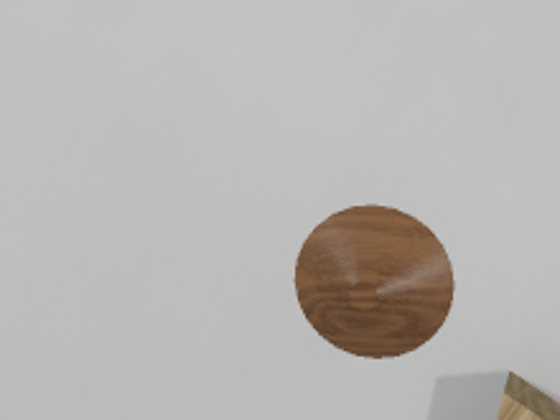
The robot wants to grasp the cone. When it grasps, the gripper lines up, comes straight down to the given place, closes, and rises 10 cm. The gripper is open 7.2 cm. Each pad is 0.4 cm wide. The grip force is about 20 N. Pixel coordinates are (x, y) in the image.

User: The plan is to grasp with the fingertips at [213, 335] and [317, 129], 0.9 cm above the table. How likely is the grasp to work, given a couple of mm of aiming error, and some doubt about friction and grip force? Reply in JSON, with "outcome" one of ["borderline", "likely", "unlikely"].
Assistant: {"outcome": "unlikely"}
